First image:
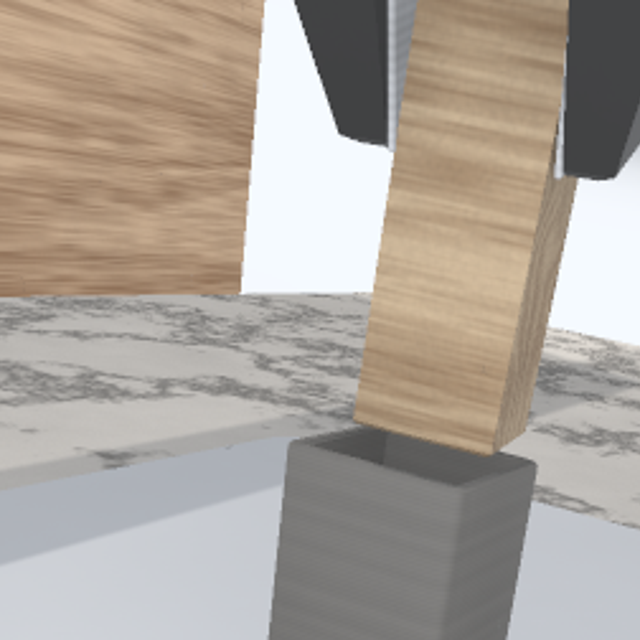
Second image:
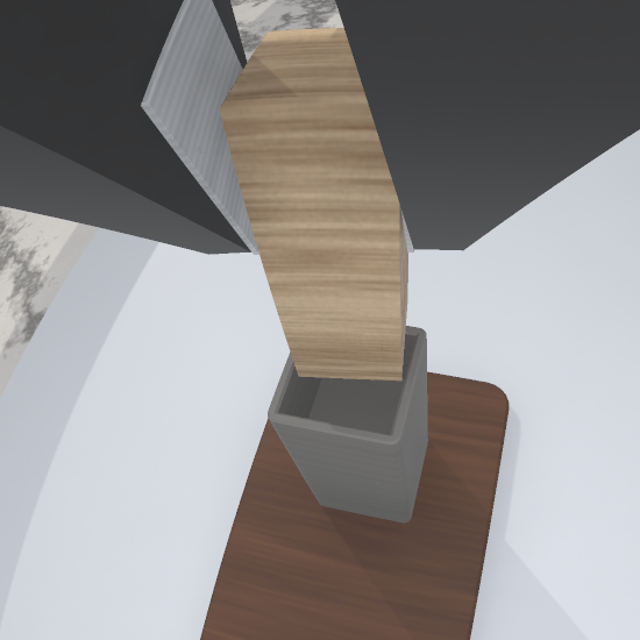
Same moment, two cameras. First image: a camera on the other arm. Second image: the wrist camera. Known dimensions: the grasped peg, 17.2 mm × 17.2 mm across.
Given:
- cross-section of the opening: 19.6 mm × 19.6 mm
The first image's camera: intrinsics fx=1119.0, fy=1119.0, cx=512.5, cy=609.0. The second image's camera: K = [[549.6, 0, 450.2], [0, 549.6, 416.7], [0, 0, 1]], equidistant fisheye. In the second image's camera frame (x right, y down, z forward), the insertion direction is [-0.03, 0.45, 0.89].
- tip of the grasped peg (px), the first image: [442, 429]
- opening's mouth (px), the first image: [418, 451]
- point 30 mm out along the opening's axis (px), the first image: [456, 189]
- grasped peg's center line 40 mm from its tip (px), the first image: [505, 83]
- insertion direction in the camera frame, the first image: [-0.17, 0.93, 0.34]
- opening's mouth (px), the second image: [348, 371]
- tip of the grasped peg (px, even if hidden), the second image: [355, 337]
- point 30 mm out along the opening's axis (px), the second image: [319, 248]
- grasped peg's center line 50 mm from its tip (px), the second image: [324, 73]
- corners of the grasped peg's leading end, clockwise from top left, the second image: [316, 298], [405, 301], [399, 379], [302, 375]
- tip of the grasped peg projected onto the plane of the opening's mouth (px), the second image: [356, 343]
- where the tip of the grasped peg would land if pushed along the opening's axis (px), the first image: [440, 445]

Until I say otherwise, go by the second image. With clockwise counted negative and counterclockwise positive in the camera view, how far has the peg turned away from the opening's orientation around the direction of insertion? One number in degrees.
+9°

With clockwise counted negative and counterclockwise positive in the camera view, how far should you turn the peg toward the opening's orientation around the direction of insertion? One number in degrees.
-9°

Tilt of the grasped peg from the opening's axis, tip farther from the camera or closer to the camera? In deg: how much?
farther, 1°

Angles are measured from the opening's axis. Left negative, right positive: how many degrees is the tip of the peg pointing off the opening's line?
-2°

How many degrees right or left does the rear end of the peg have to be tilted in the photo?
2° left.

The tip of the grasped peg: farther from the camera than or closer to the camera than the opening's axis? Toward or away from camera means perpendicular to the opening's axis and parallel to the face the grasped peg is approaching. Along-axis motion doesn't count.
farther

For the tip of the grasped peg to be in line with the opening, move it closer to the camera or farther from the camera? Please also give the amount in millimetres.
closer, 5 mm

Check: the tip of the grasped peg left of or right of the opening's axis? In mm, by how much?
right, 3 mm
